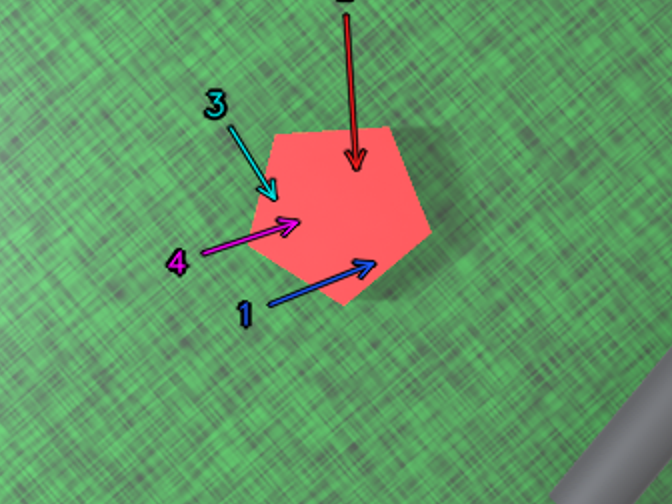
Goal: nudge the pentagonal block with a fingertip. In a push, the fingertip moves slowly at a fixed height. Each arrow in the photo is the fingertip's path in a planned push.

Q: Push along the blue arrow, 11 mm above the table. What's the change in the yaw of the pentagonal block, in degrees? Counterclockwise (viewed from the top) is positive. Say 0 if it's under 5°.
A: 35
